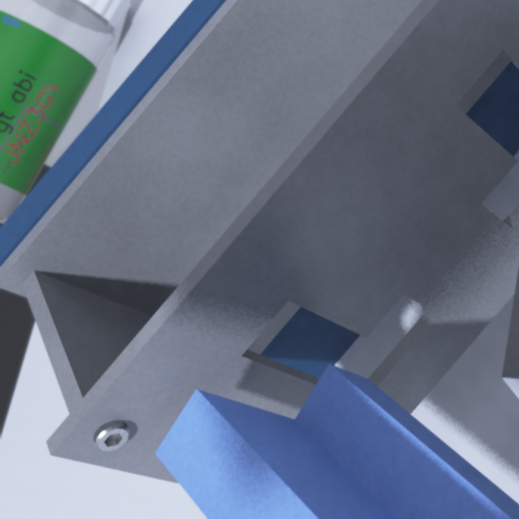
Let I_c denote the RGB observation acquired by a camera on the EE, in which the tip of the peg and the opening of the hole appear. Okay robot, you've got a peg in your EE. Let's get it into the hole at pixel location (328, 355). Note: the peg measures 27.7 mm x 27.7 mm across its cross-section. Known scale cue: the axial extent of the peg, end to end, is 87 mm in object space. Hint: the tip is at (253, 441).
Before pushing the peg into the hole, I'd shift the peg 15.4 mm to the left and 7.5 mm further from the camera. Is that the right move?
No. That move goes the wrong way. Tilt the peg's rear end 10° to the left and 5° further from the camera, pivoting on its tip. Shift the peg 15.4 mm to the right and 7.5 mm further from the camera. Then slide it straight in.
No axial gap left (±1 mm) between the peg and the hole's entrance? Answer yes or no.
no
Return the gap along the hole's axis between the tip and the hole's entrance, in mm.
11.7 mm
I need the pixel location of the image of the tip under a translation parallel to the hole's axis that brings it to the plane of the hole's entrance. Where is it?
(222, 386)
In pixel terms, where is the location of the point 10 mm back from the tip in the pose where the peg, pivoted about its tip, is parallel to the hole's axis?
(282, 495)
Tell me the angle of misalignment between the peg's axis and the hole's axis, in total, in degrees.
11°
